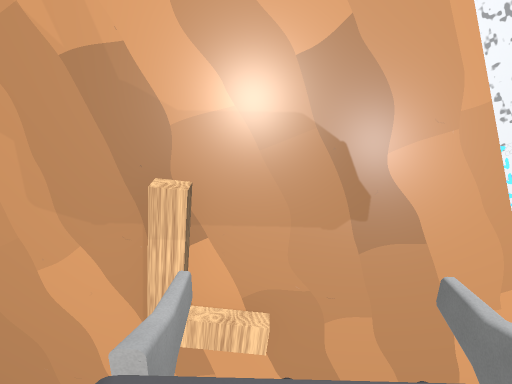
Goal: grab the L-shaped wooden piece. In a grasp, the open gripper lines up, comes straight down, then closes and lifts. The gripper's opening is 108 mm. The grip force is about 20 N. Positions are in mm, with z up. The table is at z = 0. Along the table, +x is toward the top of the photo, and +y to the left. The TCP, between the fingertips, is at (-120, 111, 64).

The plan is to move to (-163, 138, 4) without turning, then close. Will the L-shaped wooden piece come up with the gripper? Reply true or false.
false

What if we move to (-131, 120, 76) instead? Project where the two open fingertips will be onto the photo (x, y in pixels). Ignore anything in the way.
(167, 324) and (424, 330)
